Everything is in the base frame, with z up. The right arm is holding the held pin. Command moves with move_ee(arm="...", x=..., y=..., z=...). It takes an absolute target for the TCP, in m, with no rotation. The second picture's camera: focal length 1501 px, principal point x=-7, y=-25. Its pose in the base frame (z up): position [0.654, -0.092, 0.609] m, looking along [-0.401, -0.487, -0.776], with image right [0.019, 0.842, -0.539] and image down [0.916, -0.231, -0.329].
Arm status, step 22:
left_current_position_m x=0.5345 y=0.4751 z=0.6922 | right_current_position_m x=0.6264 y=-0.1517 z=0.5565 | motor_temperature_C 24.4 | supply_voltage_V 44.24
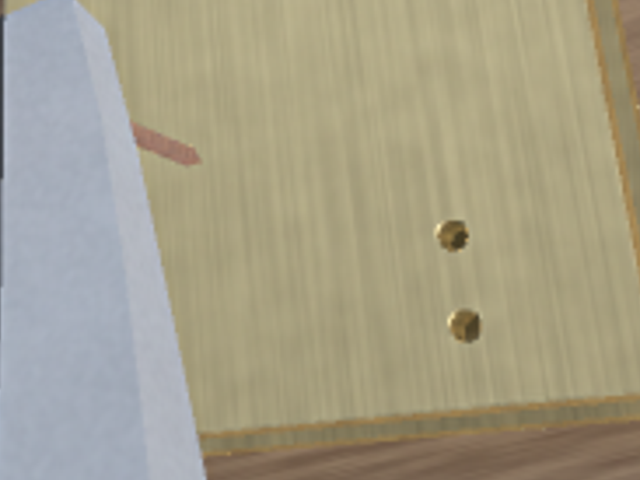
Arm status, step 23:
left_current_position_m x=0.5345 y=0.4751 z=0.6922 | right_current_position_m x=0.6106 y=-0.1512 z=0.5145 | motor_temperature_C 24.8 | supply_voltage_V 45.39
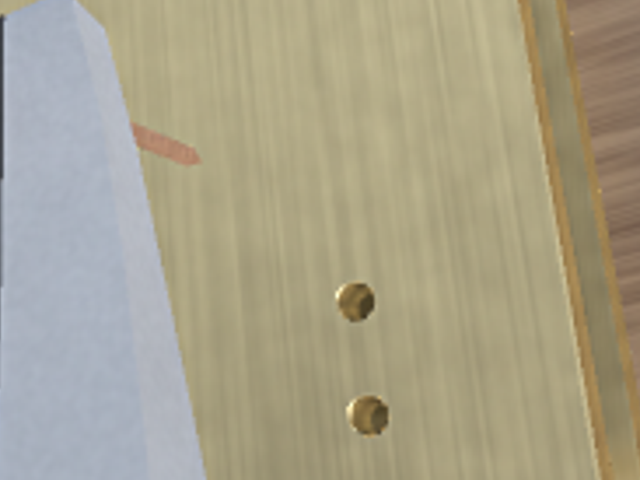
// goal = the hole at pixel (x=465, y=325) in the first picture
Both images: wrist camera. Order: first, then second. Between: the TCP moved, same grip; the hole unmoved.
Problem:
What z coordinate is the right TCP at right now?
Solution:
0.5145 m
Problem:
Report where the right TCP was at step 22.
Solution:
x=0.6264 y=-0.1517 z=0.5565
